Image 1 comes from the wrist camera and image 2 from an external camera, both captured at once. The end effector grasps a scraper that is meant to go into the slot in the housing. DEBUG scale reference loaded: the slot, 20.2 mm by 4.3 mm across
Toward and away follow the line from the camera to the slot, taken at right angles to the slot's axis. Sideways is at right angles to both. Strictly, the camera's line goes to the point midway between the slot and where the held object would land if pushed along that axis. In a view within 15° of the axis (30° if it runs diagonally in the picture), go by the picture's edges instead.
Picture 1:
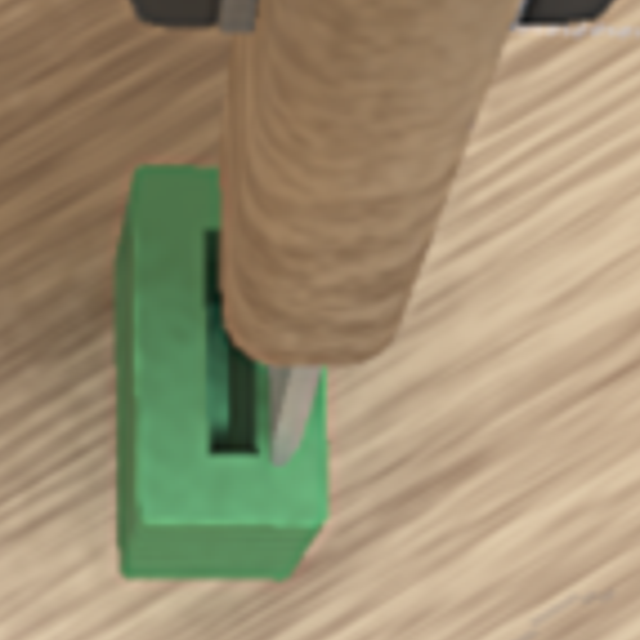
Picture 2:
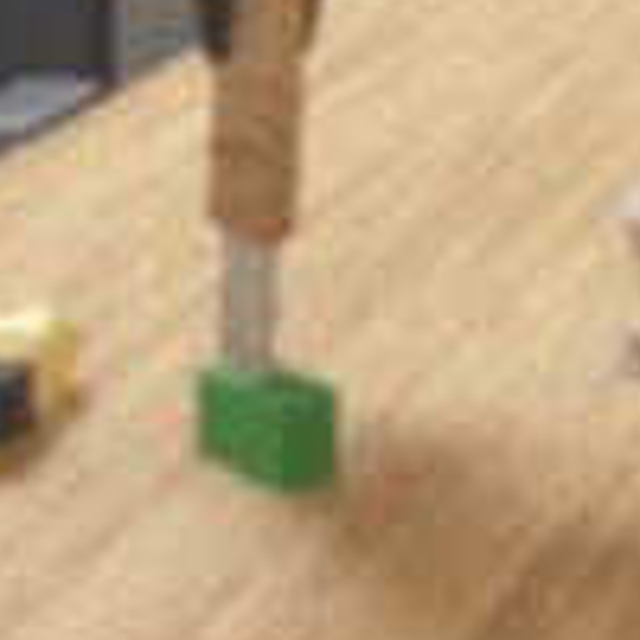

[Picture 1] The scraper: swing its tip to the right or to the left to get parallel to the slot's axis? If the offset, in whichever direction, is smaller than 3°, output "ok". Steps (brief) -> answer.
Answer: Tip at (275, 370)
50 mm back along its center line: (333, 124)
If it were straight, that would be at (387, 125)
The difference has a component of 50.6 px to the left
At about 15.61 px/mm, that's 50.6 / 15.61 = 3.2 mm
Its tail end leans asin(3.2 / 50) = 4° that way, so its tip points to the right
Final answer: left
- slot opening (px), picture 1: (230, 341)
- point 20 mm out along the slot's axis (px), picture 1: (263, 256)
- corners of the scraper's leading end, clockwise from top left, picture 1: (267, 276), (279, 276), (284, 466), (271, 466)
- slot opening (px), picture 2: (266, 376)
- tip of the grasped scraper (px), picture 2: (244, 373)
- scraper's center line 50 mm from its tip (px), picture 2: (254, 146)
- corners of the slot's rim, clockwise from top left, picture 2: (230, 366), (246, 362), (302, 386), (286, 391)
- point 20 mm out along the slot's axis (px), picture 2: (265, 287)
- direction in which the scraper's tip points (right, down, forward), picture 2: [-0.03, 0.96, 0.28]
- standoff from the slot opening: 0.7 mm
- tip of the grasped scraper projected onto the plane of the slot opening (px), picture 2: (244, 376)
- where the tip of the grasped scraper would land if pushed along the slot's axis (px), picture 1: (274, 373)
